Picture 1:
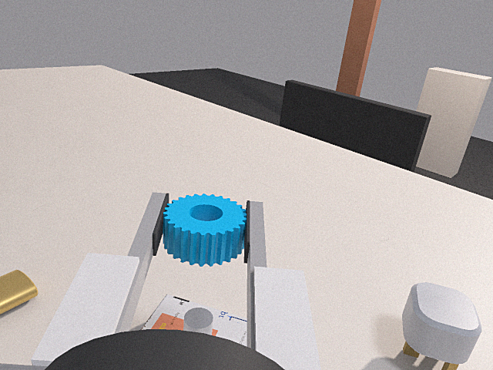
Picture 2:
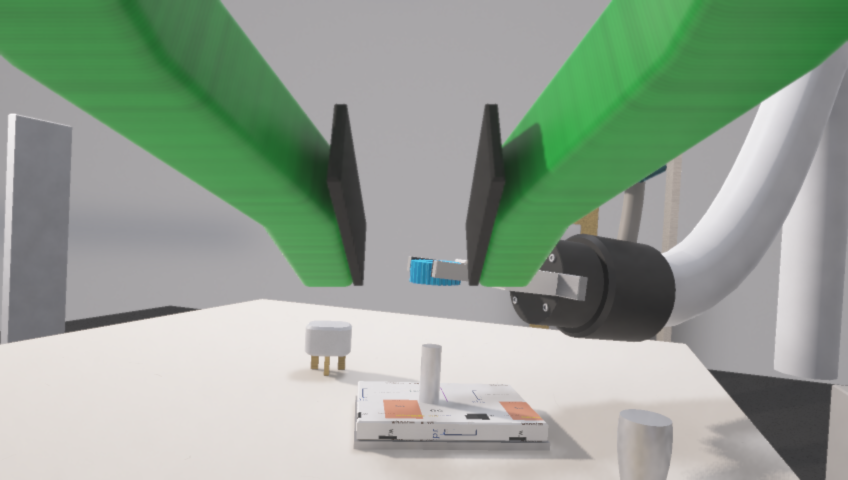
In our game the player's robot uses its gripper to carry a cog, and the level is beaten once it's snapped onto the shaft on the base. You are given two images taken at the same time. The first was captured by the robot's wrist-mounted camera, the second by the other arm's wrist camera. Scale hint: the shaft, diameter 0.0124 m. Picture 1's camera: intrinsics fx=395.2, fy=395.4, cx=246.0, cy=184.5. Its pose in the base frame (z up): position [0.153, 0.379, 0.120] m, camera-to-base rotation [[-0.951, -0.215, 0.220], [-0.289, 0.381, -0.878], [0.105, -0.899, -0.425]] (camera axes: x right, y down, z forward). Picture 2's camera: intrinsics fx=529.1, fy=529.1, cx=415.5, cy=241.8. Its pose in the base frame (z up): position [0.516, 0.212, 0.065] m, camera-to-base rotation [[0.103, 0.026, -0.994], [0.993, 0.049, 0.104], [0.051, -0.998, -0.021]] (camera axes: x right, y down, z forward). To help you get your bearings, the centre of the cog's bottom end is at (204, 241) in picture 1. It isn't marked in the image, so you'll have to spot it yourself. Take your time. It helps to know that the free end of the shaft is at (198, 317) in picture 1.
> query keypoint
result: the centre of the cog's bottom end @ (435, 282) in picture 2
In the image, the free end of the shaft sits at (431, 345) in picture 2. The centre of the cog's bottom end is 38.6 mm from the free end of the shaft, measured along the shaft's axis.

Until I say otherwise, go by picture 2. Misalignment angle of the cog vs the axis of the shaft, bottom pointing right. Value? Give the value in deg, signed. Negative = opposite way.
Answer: 0
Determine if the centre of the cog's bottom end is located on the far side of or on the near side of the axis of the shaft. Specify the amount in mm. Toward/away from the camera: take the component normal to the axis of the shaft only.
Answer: 0 mm
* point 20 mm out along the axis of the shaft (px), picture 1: (201, 280)
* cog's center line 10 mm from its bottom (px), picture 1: (205, 219)
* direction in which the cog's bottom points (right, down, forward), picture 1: [-0.10, 0.90, 0.42]
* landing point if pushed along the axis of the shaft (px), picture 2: (431, 345)
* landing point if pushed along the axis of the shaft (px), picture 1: (198, 317)
